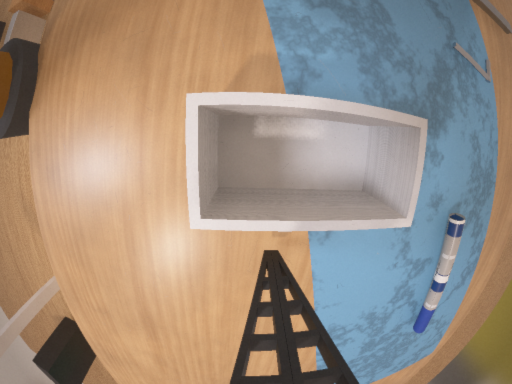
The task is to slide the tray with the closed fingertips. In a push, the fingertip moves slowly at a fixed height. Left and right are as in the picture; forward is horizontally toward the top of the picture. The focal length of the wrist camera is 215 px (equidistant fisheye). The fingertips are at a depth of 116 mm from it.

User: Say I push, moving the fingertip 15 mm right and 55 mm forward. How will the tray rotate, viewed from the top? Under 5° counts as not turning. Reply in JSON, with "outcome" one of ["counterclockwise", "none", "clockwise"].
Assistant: {"outcome": "none"}

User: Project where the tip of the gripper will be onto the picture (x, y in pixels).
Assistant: (303, 153)
